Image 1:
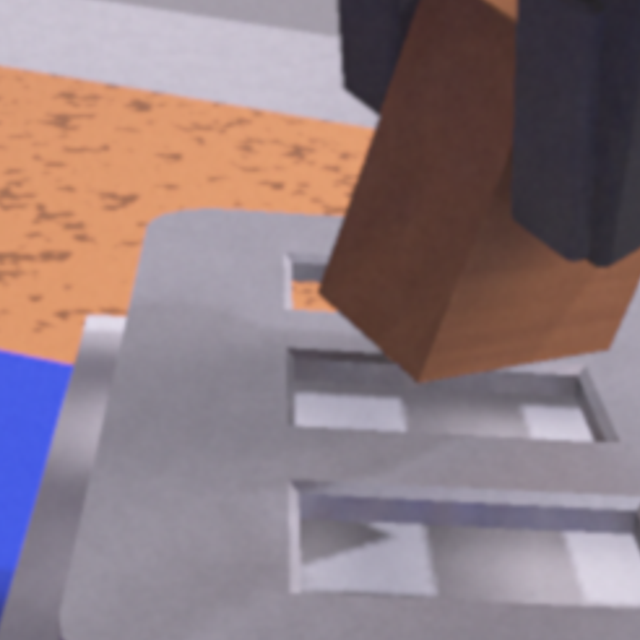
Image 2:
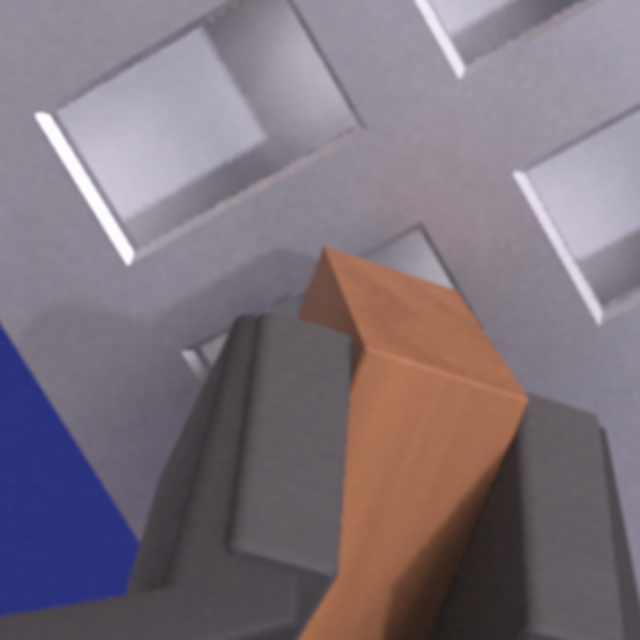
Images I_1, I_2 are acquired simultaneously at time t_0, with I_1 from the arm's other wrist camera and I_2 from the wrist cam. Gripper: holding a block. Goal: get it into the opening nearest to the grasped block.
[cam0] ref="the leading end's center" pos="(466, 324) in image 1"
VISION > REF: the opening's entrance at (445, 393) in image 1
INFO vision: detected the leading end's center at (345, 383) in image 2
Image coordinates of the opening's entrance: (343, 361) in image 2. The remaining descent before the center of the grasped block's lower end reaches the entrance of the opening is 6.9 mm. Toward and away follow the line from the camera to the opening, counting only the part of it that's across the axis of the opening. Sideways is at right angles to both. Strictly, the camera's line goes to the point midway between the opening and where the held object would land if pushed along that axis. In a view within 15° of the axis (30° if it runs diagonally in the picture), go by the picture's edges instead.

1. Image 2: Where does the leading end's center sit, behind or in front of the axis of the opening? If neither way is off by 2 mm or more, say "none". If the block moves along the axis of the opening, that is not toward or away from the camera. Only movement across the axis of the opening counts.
none

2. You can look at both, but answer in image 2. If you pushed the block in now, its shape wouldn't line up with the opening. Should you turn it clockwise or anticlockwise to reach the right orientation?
Turn it clockwise.

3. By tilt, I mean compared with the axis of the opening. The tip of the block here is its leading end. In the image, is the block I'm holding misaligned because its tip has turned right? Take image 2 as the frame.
No

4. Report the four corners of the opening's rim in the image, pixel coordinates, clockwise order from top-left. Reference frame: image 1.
(294, 350), (578, 367), (610, 438), (296, 421)

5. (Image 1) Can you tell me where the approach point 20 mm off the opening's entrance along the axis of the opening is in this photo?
(469, 177)

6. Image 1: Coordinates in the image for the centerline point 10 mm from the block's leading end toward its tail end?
(506, 226)

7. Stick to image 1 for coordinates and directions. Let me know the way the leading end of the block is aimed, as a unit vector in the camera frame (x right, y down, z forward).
[-0.32, 0.83, 0.45]

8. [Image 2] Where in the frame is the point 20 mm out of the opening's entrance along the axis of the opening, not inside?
(309, 434)

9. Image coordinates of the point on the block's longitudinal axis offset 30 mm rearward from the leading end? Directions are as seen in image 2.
(391, 515)

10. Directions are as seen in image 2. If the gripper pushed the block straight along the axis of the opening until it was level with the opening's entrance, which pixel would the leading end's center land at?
(355, 360)

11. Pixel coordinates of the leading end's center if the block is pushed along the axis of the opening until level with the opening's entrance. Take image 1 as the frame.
(458, 396)
